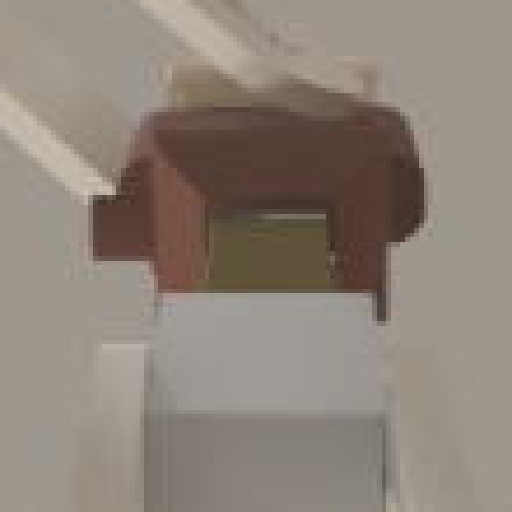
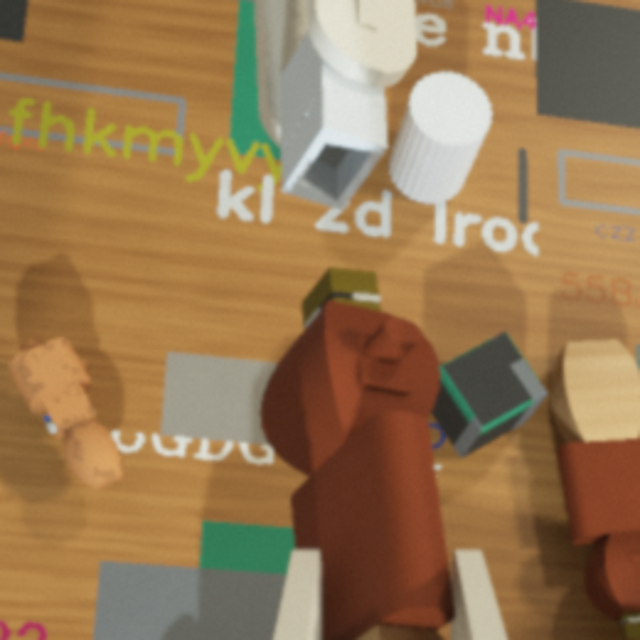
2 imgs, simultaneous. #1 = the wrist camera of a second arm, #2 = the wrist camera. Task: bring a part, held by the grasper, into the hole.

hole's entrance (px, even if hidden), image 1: (266, 360)
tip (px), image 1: (269, 268)
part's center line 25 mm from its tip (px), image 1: (271, 206)
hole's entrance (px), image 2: (333, 170)
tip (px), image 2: (335, 288)
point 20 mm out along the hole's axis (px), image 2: (336, 278)
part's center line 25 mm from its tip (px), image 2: (353, 443)
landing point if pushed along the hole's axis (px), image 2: (332, 170)
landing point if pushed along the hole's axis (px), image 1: (268, 359)

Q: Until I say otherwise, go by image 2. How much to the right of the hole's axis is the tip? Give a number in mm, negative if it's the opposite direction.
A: -0.1

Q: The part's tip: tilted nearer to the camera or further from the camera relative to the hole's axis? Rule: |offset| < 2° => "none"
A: nearer

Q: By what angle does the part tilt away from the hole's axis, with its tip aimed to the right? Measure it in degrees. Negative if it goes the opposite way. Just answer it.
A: -4

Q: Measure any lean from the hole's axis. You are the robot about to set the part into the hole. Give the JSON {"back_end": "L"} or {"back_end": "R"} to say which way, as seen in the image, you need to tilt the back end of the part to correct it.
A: {"back_end": "L"}

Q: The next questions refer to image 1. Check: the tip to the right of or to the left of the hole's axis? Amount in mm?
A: right, 0.1 mm
